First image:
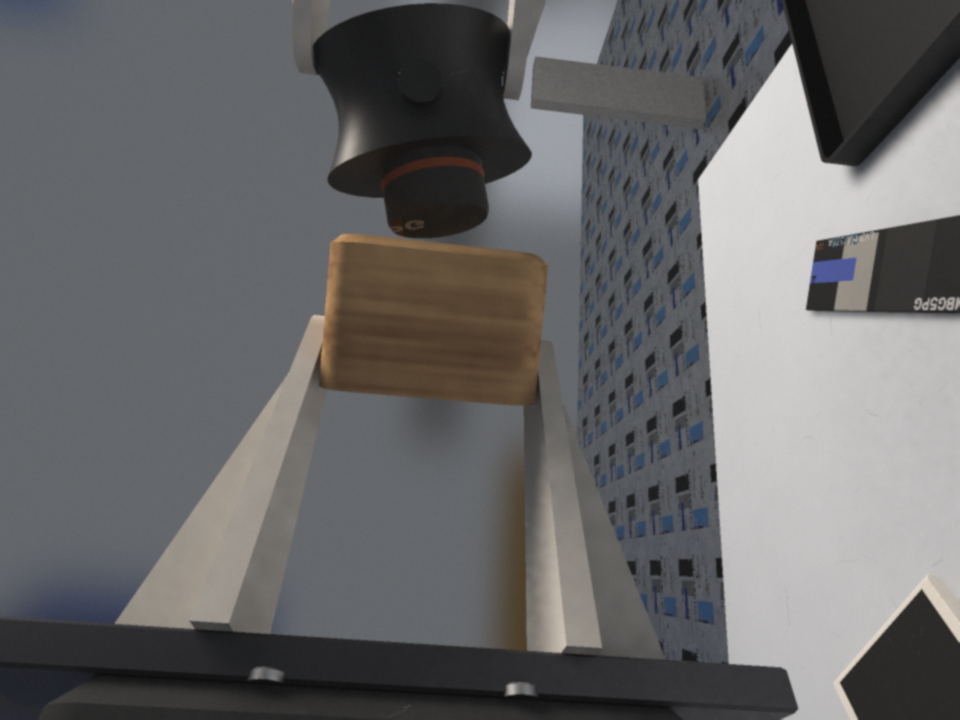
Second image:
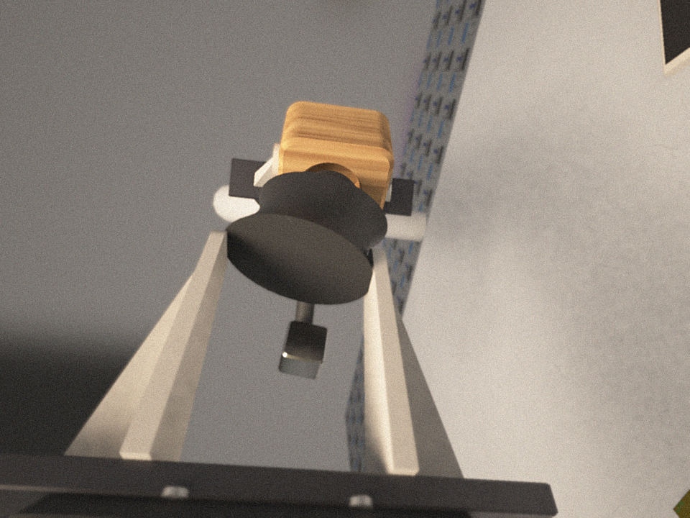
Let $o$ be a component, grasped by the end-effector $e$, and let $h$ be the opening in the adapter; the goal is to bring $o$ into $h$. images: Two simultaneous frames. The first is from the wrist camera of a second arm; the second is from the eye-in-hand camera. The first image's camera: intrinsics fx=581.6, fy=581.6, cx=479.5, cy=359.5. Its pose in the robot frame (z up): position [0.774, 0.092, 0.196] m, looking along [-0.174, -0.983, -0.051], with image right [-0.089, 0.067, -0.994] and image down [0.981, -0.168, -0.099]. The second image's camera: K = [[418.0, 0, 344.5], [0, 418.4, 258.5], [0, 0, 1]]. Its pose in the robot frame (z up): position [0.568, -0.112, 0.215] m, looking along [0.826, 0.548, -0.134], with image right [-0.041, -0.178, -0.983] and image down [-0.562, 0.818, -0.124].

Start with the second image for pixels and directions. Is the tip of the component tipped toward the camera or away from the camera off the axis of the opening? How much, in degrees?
Away, 10 degrees

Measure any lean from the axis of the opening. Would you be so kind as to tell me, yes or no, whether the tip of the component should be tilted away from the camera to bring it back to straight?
No

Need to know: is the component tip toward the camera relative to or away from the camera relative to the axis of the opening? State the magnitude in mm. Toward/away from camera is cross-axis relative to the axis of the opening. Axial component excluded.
Toward, 2.6 mm

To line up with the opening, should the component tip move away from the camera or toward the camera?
Away

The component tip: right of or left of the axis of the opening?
Right

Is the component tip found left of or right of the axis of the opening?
Right

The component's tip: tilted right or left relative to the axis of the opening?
Right

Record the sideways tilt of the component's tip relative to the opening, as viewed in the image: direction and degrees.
Right, 13°
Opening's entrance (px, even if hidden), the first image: (434, 255)
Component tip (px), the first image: (439, 222)
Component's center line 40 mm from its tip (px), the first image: (414, 65)
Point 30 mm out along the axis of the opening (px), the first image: (445, 127)
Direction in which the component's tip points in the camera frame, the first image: [0.16, 0.98, -0.09]
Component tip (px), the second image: (331, 198)
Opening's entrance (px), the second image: (329, 190)
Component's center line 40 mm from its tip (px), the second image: (300, 255)
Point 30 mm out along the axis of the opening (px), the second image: (326, 240)
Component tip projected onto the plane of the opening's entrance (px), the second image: (331, 185)
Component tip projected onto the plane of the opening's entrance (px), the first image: (436, 257)
